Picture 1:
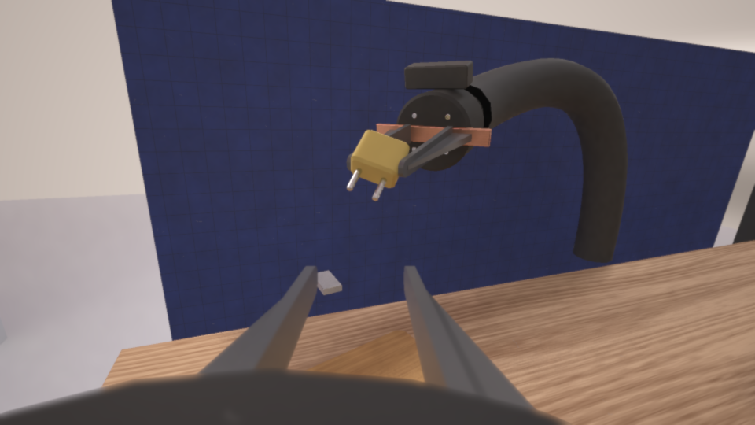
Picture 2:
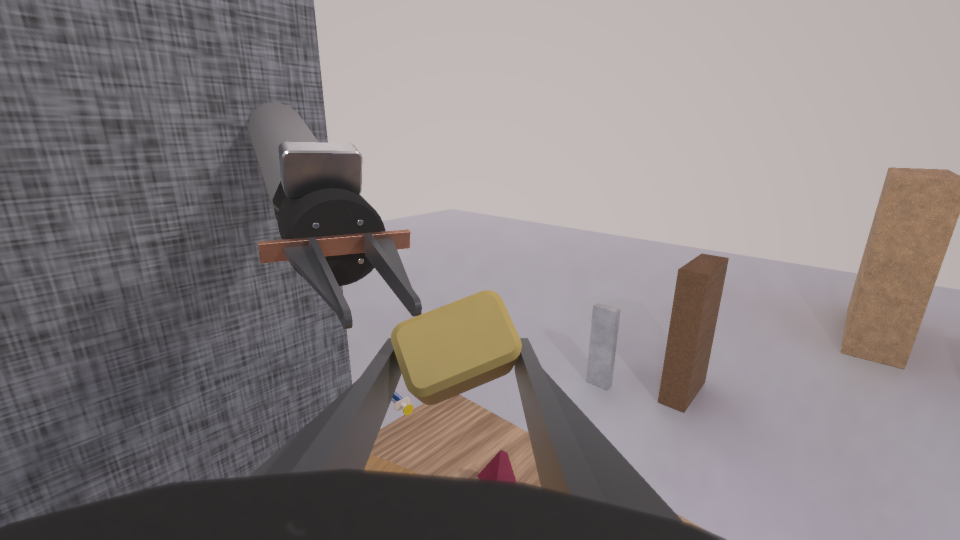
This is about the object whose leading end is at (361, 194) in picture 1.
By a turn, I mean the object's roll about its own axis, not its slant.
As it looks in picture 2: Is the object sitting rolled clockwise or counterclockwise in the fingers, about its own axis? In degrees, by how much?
22 deg counterclockwise
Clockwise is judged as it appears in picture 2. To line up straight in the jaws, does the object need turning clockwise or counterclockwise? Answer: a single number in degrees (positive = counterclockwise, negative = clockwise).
-22
